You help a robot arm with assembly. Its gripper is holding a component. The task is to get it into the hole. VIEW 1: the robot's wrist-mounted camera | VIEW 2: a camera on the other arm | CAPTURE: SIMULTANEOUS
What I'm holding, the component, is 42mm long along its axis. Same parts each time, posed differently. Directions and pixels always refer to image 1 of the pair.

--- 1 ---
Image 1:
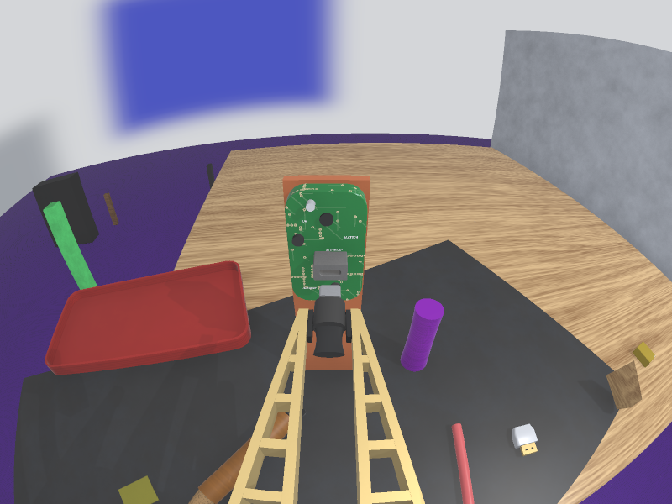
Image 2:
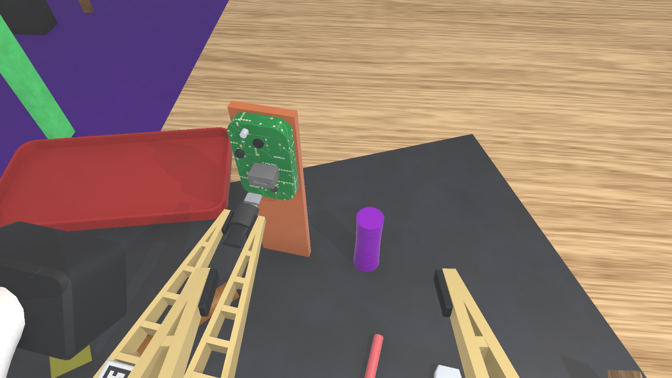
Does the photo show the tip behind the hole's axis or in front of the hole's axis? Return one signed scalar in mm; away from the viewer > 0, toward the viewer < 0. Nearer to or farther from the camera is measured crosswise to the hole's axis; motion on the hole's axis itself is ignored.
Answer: 0
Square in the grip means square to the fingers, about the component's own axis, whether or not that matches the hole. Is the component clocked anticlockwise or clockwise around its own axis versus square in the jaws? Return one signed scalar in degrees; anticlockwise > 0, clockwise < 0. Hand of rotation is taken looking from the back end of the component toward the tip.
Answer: 0.0
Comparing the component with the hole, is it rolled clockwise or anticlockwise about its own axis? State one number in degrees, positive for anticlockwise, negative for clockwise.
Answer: 0.0
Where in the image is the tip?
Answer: (330, 287)

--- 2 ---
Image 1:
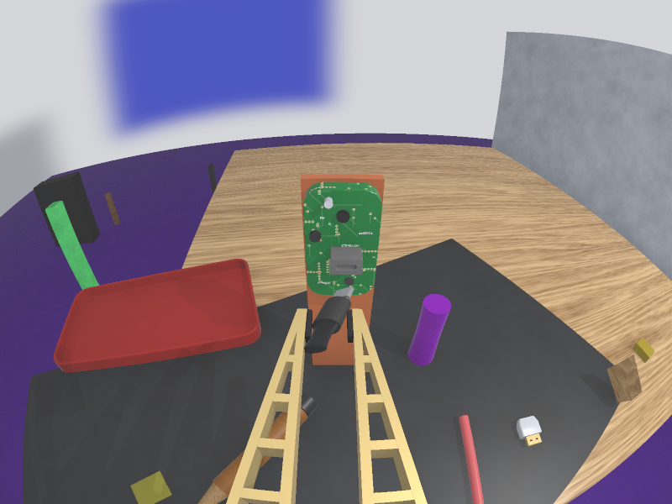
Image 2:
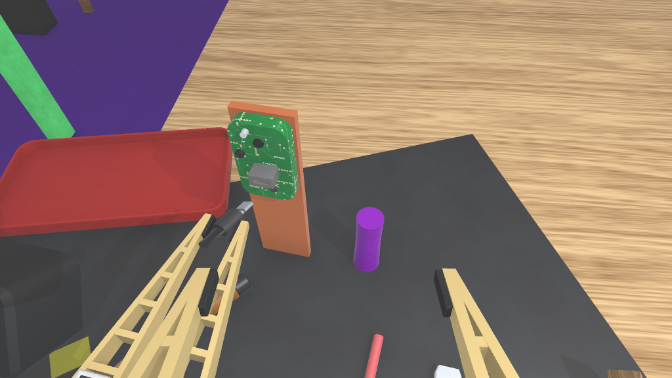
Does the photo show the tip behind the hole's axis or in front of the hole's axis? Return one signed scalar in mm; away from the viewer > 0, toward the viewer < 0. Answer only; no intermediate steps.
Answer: -1
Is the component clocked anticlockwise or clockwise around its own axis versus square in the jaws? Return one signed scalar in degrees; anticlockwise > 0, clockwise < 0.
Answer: 30.6
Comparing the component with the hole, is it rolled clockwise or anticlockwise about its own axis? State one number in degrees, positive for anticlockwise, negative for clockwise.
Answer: 31.3
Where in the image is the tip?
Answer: (345, 290)

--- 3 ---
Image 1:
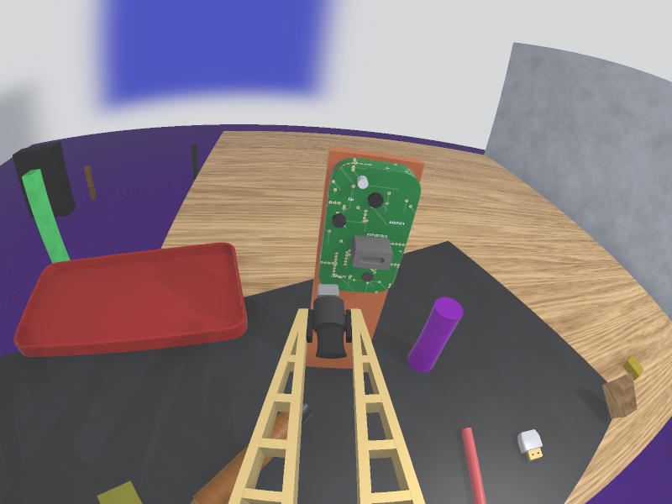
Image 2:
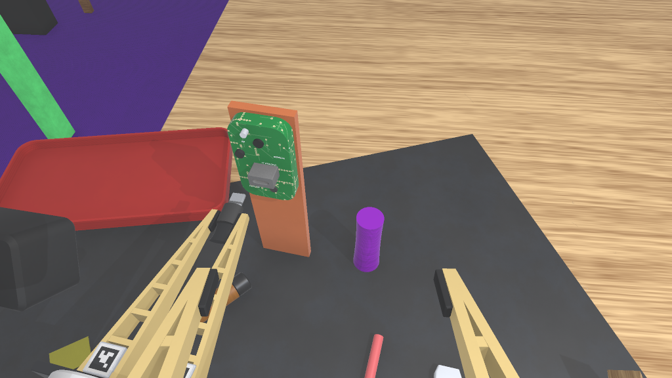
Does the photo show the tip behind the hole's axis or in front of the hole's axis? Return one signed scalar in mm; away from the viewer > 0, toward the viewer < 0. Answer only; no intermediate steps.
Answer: 14
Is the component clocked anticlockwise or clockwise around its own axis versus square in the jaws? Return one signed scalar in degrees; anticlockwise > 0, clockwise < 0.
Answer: -4.0
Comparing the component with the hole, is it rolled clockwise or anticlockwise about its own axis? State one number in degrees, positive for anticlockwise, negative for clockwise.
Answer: 2.9
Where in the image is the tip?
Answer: (327, 286)

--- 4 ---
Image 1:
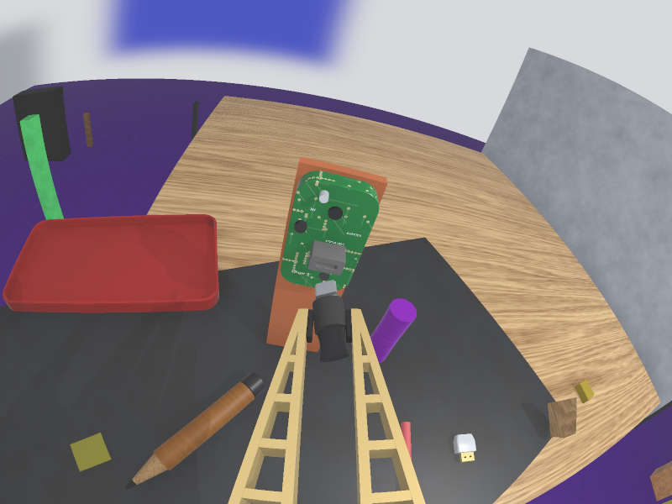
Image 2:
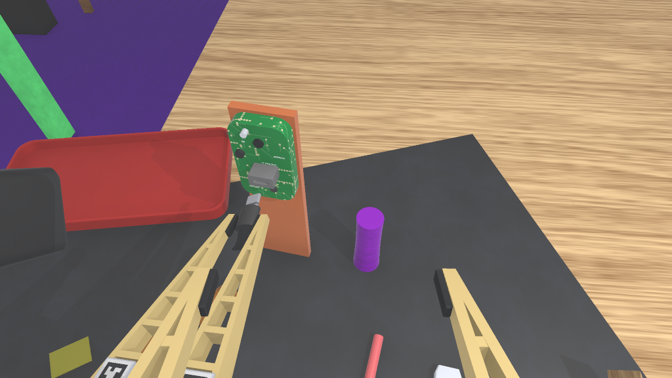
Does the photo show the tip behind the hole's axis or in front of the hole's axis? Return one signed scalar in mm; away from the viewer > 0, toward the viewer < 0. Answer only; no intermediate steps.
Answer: 0
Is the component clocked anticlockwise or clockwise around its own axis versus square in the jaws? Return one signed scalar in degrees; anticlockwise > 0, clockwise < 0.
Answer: 14.0
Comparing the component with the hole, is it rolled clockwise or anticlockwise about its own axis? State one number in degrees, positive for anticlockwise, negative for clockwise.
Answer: 28.0
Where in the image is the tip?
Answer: (325, 283)
